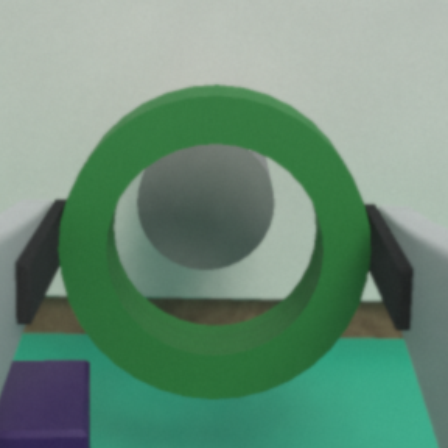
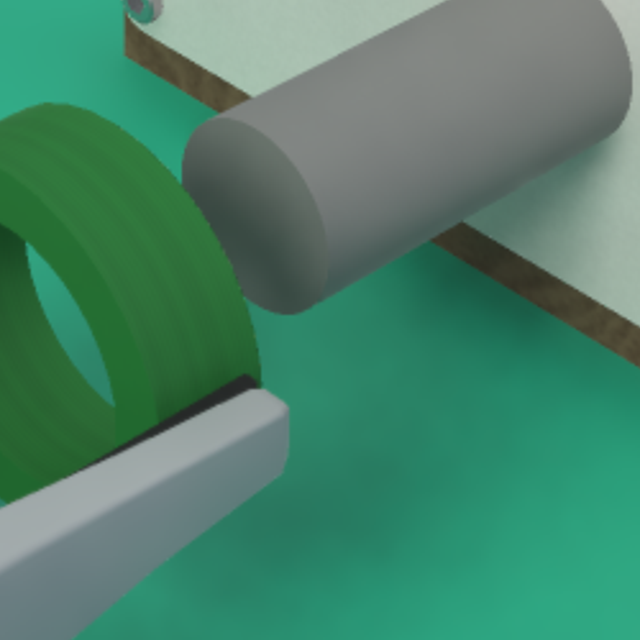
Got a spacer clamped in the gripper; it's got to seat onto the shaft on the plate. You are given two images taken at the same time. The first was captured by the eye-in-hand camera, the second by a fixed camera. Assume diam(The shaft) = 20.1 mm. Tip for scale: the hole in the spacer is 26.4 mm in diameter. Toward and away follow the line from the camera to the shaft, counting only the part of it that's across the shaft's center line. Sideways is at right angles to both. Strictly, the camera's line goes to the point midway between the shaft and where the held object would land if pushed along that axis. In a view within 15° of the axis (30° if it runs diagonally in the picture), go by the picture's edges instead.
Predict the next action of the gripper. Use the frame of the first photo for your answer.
It's lined up and straight, so guide it straight on.
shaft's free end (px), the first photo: x=205, y=203
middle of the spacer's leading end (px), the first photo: x=215, y=229
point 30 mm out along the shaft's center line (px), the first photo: x=203, y=256
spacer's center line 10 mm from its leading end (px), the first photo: x=215, y=248
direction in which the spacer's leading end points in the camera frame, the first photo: [-0.01, -0.22, 0.98]
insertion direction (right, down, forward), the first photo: [-0.01, -0.22, 0.98]
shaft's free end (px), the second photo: x=253, y=217
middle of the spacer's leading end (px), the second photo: x=118, y=297
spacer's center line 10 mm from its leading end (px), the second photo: x=32, y=344
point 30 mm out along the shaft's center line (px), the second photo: x=4, y=350
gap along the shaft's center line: 18 mm
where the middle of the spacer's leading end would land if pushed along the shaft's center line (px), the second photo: x=263, y=219
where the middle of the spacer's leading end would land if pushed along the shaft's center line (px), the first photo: x=215, y=200

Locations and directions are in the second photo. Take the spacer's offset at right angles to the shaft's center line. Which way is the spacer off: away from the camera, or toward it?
toward

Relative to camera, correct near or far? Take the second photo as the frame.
Far
